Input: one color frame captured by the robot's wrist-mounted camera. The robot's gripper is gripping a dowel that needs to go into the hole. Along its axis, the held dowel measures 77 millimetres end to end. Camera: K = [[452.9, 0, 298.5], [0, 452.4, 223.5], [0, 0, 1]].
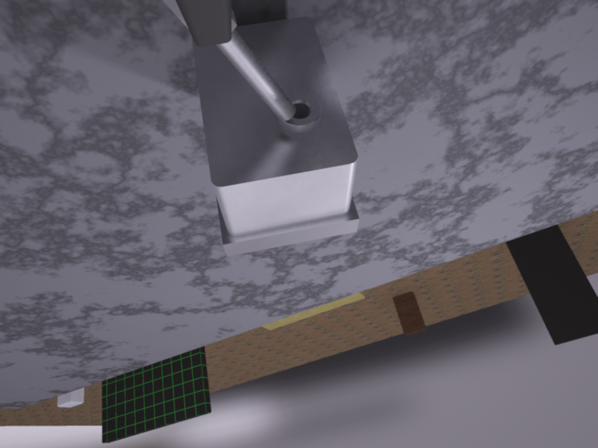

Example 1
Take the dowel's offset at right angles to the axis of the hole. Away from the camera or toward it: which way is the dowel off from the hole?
toward

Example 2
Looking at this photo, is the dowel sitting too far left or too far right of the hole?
It's sitting too far left.

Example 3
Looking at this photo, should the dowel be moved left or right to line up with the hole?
It should be moved right.

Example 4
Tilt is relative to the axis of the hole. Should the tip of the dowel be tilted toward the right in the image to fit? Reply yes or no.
no

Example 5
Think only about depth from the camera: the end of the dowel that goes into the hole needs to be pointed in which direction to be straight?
Toward the camera

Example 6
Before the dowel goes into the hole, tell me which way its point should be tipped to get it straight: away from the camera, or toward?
Toward
